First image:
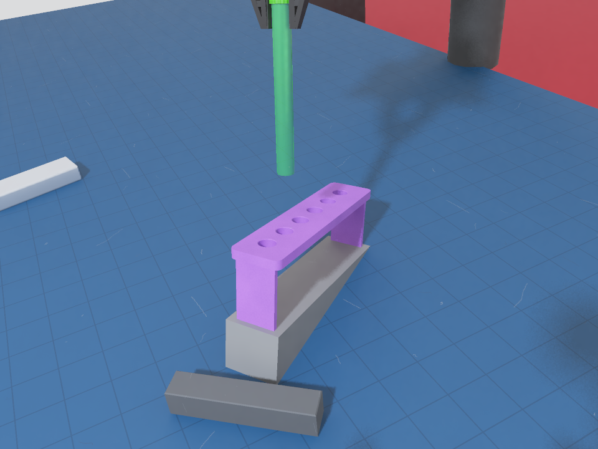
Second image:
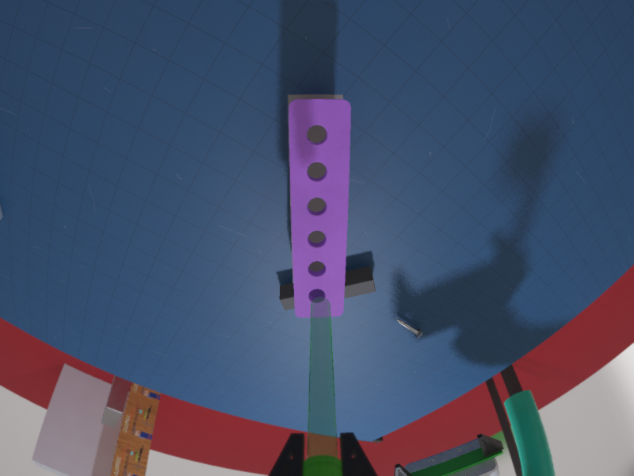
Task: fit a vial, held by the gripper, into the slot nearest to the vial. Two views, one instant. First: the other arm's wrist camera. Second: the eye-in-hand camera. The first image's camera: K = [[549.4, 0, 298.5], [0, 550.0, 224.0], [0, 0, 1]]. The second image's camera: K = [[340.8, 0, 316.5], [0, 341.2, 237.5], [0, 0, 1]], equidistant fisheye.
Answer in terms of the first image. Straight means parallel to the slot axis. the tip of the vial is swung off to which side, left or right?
right

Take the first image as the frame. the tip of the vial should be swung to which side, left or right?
left

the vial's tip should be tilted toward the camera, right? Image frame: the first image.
no

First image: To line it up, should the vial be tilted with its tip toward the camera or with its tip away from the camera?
Tilt it 1.6° with its tip away from the camera.

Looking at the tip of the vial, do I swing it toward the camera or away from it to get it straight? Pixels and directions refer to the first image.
Away
